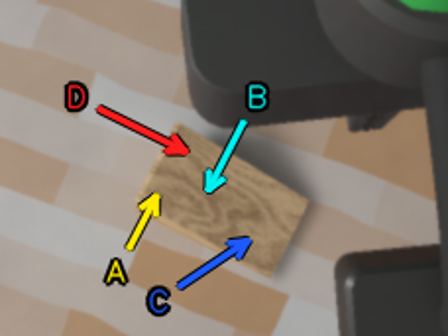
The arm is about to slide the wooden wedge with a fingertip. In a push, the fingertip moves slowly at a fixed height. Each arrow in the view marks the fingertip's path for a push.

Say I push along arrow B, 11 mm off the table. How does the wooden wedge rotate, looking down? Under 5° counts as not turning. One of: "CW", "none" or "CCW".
none
